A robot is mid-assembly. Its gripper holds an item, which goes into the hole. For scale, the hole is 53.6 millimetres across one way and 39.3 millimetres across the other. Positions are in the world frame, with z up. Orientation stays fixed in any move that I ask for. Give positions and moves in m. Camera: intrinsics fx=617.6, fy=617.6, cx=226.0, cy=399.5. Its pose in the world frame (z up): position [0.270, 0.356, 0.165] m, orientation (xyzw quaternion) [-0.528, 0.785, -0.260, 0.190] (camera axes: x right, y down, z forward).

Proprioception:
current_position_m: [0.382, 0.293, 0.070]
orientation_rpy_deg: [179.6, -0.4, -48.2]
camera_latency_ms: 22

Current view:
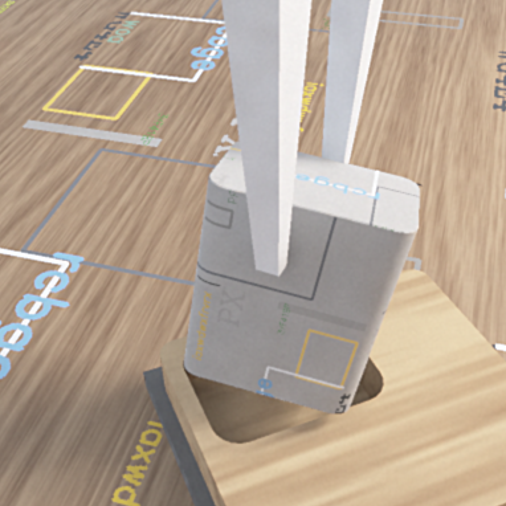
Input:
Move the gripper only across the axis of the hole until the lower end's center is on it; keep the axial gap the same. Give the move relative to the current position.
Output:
[0.000, -0.003, 0.000]
